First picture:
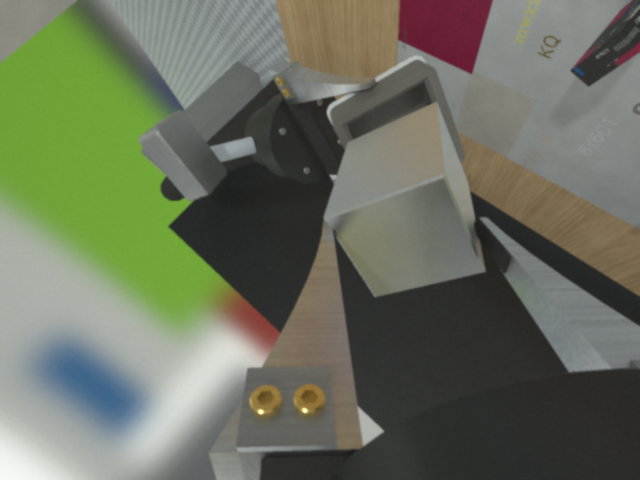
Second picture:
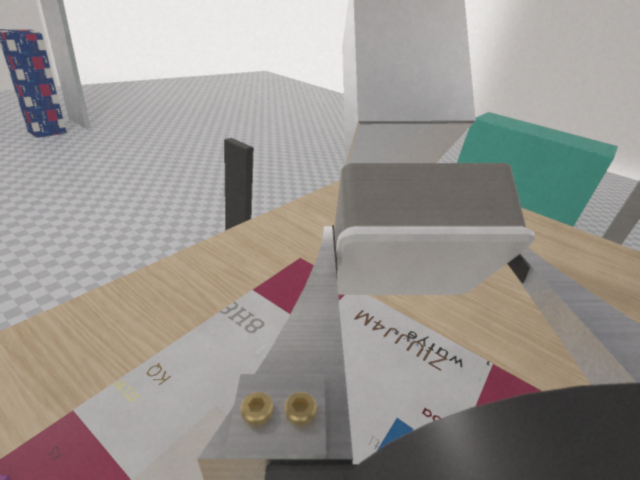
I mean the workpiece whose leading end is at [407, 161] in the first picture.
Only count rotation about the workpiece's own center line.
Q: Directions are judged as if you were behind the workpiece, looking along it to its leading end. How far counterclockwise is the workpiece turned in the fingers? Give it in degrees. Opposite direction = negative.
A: 31

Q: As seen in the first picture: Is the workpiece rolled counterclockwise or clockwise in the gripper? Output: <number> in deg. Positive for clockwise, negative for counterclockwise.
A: -31

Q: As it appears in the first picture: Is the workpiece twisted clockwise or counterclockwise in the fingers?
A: Counterclockwise

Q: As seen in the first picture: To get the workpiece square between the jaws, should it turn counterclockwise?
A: No
